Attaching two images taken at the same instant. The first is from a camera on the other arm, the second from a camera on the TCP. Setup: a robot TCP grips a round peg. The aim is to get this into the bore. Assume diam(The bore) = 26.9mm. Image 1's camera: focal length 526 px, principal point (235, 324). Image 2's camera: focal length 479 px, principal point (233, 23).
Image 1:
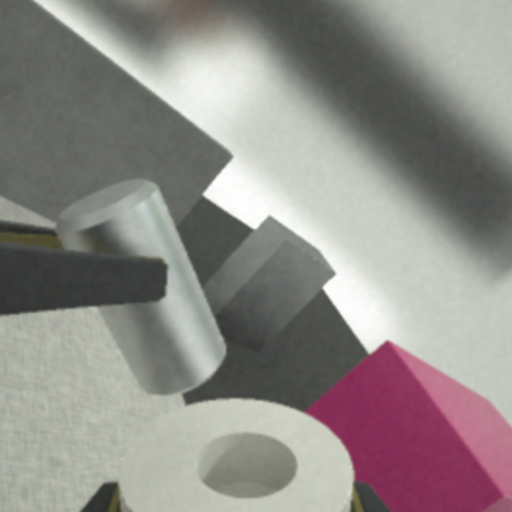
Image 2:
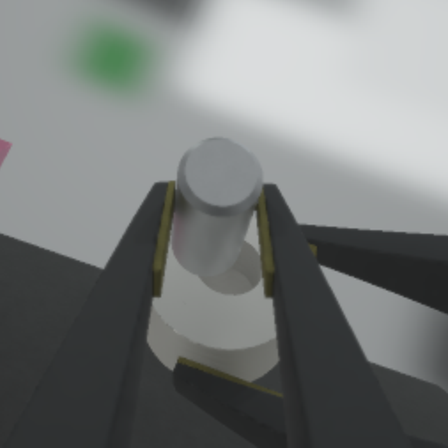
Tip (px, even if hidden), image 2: (206, 241)
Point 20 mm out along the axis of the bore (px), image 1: (246, 396)

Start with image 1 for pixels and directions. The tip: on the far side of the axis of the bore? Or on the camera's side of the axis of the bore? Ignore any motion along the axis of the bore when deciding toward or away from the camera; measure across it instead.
Far side

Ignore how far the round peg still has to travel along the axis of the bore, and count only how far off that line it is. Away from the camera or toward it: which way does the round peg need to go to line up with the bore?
toward
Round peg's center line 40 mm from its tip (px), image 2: (218, 183)
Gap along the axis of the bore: 24.1 mm
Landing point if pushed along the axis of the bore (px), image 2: (197, 290)
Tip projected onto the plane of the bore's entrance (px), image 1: (188, 447)

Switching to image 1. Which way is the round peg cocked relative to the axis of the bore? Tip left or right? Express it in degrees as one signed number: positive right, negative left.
20

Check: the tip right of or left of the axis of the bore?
Left

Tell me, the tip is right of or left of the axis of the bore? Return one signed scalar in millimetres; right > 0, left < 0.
-15.5
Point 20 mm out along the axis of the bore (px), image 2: (236, 224)
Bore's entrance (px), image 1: (246, 462)
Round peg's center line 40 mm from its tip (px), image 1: (116, 227)
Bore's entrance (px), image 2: (229, 263)
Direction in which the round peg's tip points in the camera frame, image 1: [0.33, 0.82, 0.47]
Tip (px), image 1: (184, 369)

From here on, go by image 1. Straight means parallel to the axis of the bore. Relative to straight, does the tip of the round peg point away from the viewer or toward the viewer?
away

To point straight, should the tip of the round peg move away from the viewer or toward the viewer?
toward
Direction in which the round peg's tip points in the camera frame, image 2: [-0.13, 0.72, 0.68]

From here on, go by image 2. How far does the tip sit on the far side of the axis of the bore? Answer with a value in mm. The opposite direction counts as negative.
-14.1

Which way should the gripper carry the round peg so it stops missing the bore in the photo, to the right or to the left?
It should carry it to the right.

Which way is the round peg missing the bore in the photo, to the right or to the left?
It's missing it to the left.
